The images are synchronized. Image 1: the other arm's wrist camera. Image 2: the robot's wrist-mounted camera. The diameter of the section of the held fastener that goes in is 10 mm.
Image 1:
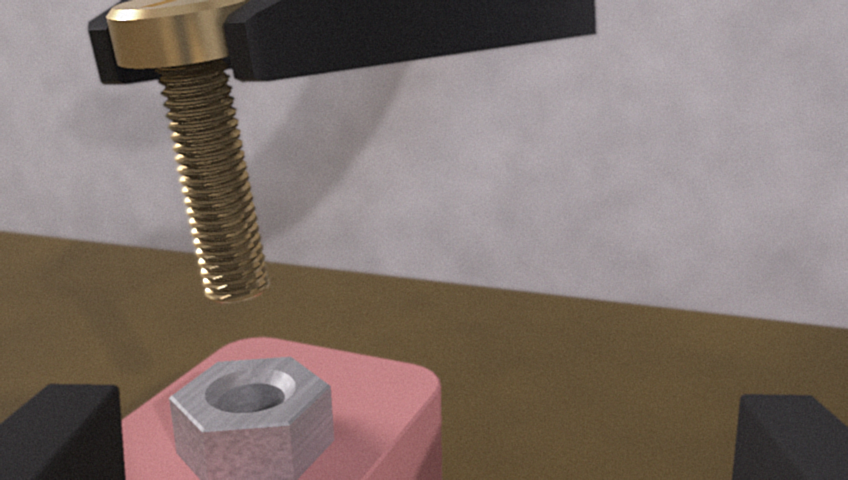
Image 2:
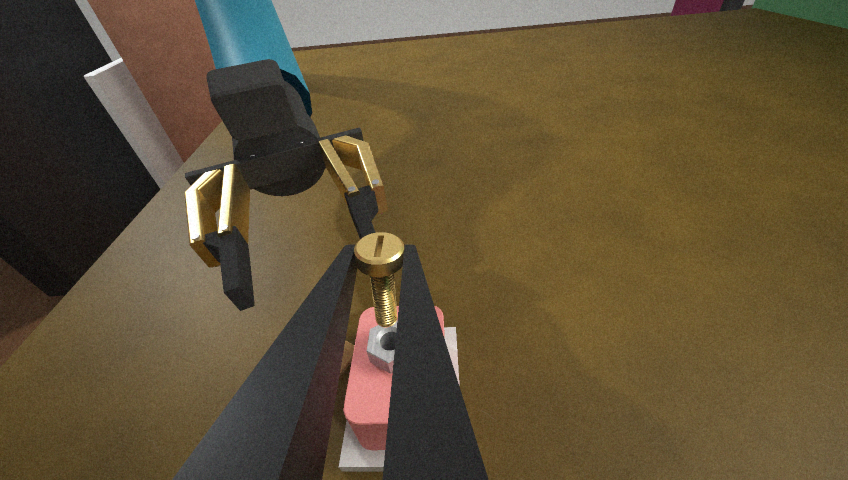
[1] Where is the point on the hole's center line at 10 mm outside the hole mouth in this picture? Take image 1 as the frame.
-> (244, 332)

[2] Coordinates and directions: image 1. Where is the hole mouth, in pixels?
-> (250, 389)

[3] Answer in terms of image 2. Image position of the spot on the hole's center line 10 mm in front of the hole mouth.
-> (387, 327)

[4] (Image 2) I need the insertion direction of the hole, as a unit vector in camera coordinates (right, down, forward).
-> [0.07, 0.74, 0.67]

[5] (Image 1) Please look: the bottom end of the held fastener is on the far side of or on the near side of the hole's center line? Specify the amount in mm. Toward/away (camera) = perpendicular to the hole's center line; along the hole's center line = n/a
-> Far side, 0.7 mm

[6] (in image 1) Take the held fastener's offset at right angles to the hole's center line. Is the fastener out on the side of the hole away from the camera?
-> Yes

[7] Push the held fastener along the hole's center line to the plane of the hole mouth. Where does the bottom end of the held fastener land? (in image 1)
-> (247, 387)

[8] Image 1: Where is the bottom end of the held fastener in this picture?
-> (238, 289)

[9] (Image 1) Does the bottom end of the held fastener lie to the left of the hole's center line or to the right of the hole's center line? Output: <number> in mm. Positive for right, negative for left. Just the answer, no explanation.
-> -0.4

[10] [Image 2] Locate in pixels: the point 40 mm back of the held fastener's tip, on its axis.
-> (379, 252)

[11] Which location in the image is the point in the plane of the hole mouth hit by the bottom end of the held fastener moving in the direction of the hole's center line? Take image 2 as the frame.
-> (391, 339)

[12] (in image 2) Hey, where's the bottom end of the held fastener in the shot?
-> (386, 319)

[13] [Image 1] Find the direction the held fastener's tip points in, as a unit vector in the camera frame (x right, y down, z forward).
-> [0.11, 0.92, 0.38]

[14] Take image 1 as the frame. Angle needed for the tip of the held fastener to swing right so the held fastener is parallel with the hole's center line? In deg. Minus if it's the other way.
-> -5

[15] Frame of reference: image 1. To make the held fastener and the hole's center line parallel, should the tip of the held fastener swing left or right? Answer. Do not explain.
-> Left

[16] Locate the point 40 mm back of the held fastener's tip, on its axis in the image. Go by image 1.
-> (182, 21)

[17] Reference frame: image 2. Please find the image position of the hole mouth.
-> (390, 338)

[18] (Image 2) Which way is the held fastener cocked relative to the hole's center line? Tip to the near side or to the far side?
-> Near side
